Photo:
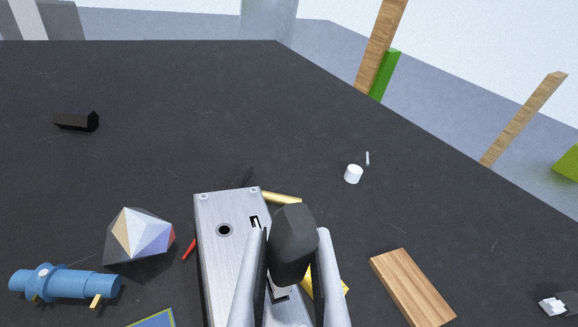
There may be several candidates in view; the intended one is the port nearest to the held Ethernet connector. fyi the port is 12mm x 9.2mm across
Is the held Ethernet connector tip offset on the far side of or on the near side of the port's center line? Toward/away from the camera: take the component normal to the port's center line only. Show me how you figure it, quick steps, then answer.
Tip at [277, 283], port at [276, 287]
Gap along the axis ≈ 11.8 mm
Pushed straight in, it lands at [273, 296]
Its miss has a component of 9.0 px to the near side
Scale that way ≈ 2.1 px/mm
Offset = 9.0 / 2.1 = 4.3 mm
Answer: near side
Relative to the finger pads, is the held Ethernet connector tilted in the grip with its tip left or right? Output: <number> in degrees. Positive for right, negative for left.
-10
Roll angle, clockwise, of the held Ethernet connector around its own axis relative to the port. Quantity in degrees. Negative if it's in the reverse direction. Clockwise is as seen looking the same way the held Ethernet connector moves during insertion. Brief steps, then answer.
Across its tip, its midline runs from [268, 286] to [287, 281]
Matched to the port, that would run from [268, 286] to [287, 281]
So it's rolled about 0°
Answer: 0
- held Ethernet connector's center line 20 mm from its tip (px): [285, 258]
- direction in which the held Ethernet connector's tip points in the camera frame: [-0.18, 0.76, 0.62]
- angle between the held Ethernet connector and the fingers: 72°
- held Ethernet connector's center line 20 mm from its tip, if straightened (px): [285, 258]
